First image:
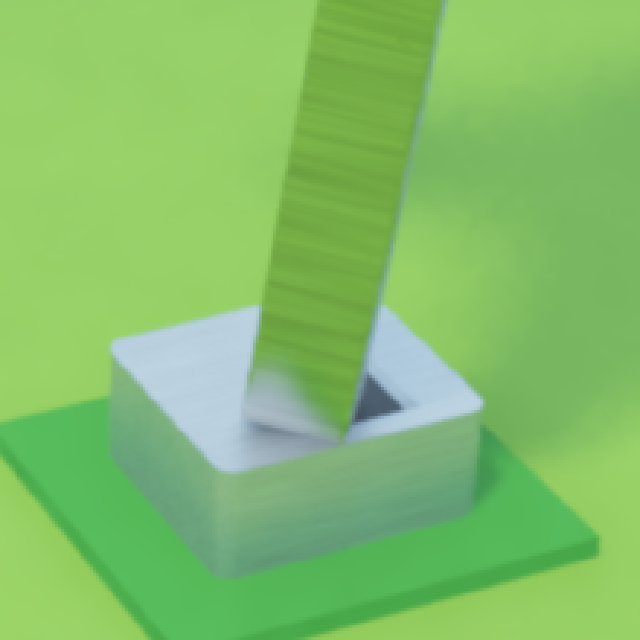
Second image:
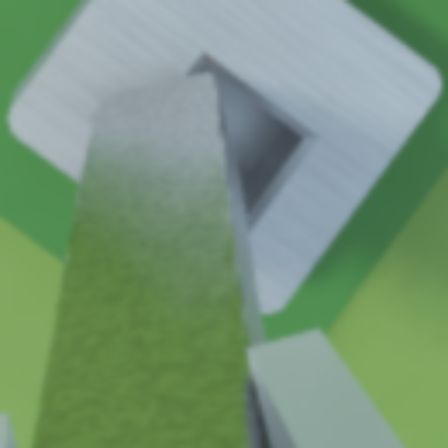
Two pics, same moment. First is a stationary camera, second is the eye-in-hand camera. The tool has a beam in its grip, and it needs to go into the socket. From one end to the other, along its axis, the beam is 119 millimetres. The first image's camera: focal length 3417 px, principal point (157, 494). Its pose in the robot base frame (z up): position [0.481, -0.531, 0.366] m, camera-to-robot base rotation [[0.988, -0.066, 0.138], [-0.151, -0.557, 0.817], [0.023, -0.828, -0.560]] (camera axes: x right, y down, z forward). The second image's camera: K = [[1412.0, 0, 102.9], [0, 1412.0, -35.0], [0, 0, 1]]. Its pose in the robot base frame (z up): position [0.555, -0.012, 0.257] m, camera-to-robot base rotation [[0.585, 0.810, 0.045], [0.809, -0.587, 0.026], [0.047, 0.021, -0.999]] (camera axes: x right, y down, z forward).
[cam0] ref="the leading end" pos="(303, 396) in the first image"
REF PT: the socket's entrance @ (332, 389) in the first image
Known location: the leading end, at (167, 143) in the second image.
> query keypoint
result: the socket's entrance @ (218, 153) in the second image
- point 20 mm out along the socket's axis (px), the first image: (338, 296)
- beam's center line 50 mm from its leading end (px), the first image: (346, 181)
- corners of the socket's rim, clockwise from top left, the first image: (256, 374), (354, 350), (408, 404), (309, 430)
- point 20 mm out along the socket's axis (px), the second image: (235, 173)
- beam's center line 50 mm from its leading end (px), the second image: (167, 263)
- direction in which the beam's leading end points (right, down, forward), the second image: [0.04, -0.18, 0.98]
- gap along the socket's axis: 2.6 mm
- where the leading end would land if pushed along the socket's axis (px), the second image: (165, 141)
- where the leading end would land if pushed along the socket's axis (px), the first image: (302, 408)

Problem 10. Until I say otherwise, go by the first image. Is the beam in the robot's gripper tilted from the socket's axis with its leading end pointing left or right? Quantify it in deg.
left, 6°

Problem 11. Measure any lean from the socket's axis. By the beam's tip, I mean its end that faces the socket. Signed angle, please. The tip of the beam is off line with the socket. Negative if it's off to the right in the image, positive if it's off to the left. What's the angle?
6°

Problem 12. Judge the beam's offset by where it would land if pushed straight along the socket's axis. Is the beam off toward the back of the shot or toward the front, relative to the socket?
Toward the front

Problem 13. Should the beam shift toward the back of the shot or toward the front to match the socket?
Toward the back

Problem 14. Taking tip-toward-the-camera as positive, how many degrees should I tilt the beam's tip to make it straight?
8 degrees

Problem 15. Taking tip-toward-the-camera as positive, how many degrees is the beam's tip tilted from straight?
-8 degrees
